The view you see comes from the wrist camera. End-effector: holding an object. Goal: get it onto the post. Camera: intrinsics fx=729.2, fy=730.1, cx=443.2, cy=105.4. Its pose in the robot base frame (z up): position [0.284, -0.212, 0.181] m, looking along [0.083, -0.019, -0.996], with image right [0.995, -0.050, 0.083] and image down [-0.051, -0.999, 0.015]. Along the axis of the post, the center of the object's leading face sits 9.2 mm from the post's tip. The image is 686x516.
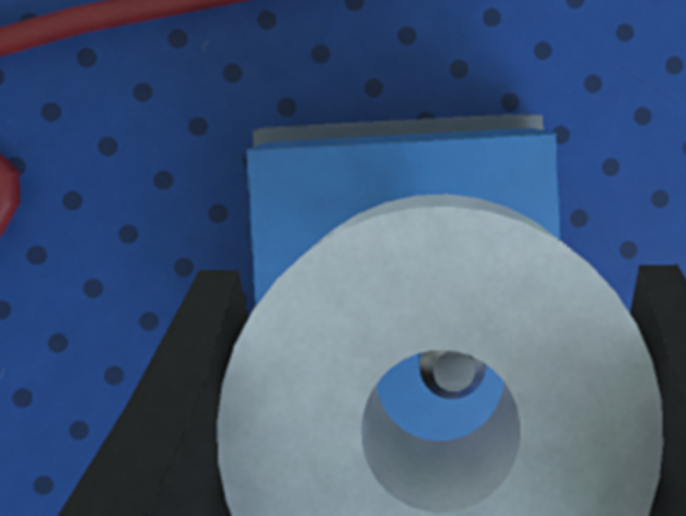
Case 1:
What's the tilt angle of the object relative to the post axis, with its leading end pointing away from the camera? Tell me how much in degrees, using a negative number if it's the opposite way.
5

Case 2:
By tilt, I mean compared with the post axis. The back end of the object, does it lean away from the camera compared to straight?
No

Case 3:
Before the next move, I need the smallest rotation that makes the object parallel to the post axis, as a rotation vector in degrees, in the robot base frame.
[4, 4, 0]

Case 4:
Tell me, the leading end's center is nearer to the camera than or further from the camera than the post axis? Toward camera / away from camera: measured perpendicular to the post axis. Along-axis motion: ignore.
Nearer

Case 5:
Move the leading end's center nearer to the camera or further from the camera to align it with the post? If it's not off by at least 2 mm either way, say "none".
Further

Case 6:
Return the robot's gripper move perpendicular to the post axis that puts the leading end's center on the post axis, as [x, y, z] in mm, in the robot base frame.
[2.4, -3.2, 0.0]

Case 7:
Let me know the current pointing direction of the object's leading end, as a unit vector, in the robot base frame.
[0.07, -0.07, -1.00]

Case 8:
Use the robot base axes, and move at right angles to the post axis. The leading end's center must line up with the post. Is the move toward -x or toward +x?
+x
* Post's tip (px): [454, 370]
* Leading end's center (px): [440, 375]
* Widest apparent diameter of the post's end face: 42 px
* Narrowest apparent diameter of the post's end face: 40 px
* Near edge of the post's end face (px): [449, 350]
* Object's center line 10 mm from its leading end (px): [440, 406]
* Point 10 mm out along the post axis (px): [462, 403]
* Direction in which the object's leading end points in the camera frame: [-0.01, 0.05, 1.00]
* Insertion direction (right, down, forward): [-0.08, -0.01, 1.00]
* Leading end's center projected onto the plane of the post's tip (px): [434, 347]
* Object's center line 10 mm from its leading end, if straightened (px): [447, 412]
